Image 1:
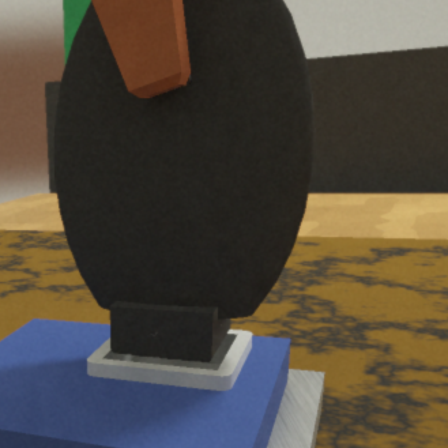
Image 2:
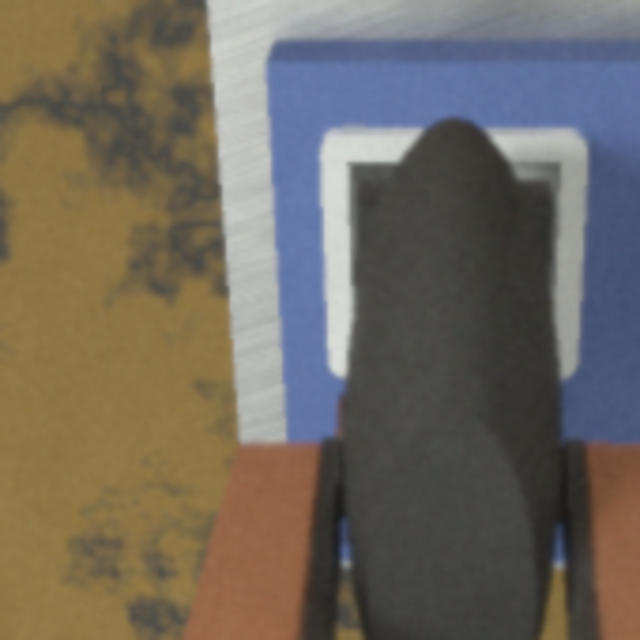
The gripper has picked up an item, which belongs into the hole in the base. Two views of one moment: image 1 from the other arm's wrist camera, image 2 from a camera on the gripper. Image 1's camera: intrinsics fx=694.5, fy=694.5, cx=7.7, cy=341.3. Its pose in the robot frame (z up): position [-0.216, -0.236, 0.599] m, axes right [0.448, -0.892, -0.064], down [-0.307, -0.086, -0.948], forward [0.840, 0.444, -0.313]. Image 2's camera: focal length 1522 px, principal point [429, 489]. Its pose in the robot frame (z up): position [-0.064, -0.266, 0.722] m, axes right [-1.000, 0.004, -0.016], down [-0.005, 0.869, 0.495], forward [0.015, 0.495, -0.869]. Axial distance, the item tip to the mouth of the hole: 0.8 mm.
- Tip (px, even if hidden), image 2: [453, 264]
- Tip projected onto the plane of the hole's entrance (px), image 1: [172, 346]

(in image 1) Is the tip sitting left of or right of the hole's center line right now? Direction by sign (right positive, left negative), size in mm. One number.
0.0

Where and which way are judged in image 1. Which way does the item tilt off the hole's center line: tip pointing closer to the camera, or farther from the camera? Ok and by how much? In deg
0°
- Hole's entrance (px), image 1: [172, 346]
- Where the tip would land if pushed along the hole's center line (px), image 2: [453, 262]
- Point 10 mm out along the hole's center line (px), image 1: [172, 304]
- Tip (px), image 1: [172, 342]
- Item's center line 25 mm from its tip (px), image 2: [453, 348]
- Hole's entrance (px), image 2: [453, 262]
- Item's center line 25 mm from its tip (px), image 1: [173, 236]
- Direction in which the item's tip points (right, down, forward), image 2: [0.02, -0.50, 0.87]
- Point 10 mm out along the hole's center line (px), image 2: [453, 293]
